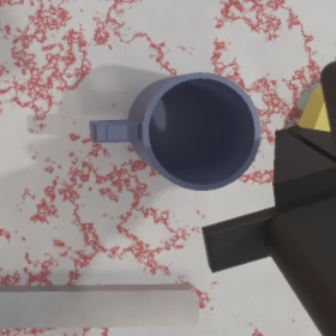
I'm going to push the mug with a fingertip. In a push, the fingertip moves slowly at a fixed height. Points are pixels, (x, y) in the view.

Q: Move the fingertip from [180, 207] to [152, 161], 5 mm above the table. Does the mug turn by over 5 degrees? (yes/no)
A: yes
